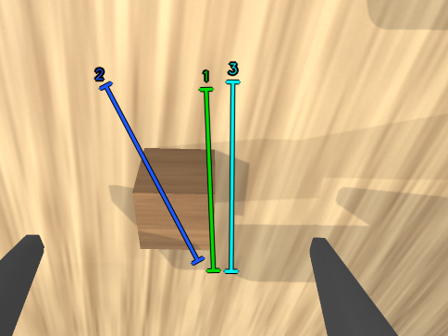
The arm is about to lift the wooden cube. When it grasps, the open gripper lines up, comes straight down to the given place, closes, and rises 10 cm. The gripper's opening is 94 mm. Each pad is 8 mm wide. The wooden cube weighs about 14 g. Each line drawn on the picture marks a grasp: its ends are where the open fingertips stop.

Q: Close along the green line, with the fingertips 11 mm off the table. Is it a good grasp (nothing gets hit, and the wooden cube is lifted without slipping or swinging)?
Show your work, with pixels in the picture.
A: Open fingertips: [206, 89] and [213, 270]
Way in: clear.
The fingers overlap it by 17 mm from their tips.
Width at the pads: 28 mm
Once gripped, the pads press on it head-on.
Weight: about 14 g
Center of mass: [178, 198], 13 mm horizontally from the middle of where it's gripped
The pads can hold that.
Answer: Yes
